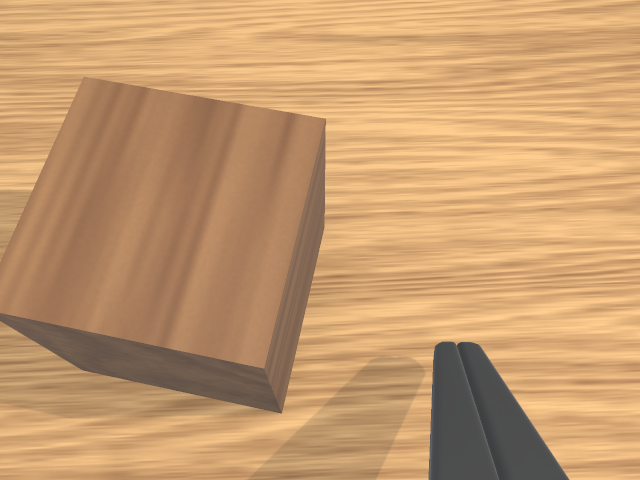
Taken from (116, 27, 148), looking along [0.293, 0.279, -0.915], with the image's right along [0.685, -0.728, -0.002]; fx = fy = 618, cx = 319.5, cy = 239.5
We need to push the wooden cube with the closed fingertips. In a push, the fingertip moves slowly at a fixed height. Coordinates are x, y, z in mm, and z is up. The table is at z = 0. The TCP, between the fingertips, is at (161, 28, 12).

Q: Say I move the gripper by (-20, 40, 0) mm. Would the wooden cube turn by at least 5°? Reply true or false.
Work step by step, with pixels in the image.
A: The push goes from (455, 350) to (267, 297).
In the image, it goes mostly left.
The center of mass is at (190, 258). Projected to the push's height, it's at (201, 279).
The push's line passes through the center of mass.
Pushing left, through the center of mass, slides it with almost no turn.
Answer: false

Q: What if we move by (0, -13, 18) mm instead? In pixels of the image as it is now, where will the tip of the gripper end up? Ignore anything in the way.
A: (528, 373)

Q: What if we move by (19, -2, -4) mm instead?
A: (507, 304)

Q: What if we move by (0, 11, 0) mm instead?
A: (418, 318)
